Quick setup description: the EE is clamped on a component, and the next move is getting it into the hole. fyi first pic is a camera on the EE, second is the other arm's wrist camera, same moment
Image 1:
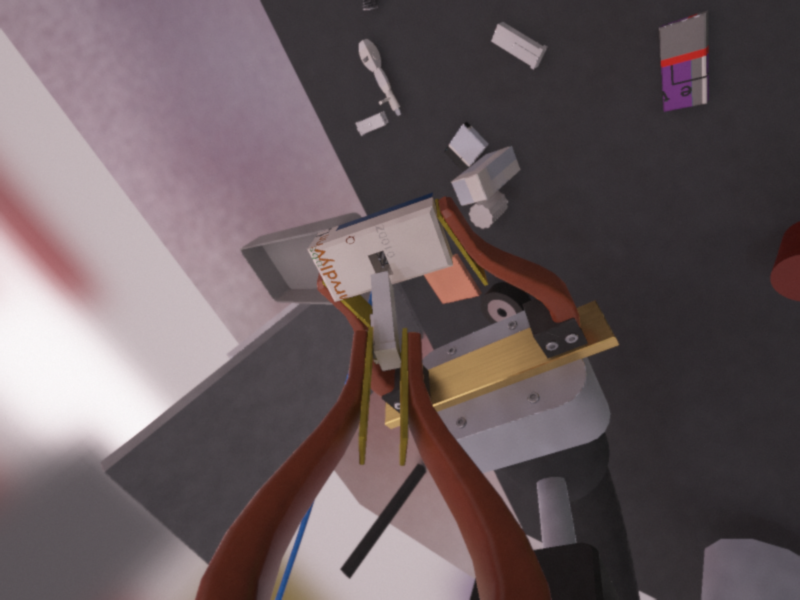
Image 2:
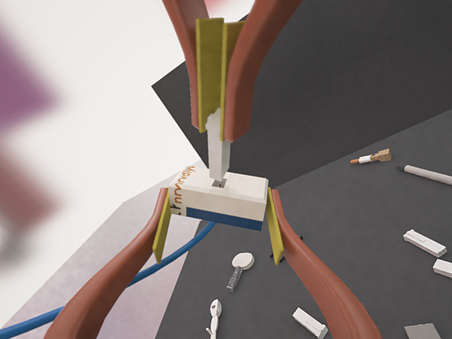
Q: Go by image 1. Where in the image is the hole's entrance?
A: (380, 265)
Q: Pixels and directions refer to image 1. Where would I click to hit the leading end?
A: (382, 281)
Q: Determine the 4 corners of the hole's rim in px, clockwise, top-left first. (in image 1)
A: (367, 255), (383, 250), (393, 274), (378, 279)
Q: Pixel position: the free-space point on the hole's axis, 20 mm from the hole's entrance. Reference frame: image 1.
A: (372, 294)
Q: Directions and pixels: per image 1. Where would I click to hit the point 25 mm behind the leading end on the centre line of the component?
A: (387, 346)
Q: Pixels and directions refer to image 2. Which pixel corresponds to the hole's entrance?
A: (219, 182)
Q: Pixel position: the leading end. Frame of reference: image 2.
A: (219, 172)
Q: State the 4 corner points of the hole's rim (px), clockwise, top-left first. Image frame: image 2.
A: (216, 176), (227, 178), (223, 188), (211, 186)
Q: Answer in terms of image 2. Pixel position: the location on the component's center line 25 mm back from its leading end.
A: (219, 128)
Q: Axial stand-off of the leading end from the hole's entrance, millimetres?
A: 6.6 mm
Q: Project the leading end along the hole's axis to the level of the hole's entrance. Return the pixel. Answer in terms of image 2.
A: (218, 185)
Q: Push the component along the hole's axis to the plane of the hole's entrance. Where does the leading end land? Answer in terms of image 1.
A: (384, 272)
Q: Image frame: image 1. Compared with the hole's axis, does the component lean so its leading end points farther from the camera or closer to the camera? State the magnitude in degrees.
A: Closer, 17°
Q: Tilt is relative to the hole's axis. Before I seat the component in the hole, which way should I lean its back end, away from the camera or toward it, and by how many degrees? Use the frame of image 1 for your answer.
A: Toward the camera, by 17 degrees.
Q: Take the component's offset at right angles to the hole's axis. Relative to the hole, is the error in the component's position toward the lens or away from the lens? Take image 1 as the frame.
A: Away from the lens
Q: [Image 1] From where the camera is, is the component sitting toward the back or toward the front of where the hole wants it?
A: back
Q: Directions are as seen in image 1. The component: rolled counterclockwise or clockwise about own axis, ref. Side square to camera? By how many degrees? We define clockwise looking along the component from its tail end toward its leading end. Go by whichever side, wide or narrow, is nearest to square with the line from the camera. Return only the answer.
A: Counterclockwise, 9°
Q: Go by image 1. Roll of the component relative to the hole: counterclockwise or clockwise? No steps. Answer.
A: Clockwise
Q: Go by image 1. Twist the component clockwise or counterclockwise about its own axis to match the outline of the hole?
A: Counterclockwise
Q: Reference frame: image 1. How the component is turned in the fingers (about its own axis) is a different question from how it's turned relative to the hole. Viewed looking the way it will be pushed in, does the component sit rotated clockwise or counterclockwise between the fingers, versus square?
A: counterclockwise
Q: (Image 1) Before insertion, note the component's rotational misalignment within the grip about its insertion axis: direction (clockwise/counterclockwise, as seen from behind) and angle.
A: Counterclockwise, 14°
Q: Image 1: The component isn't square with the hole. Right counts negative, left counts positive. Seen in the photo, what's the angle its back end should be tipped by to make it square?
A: 14°
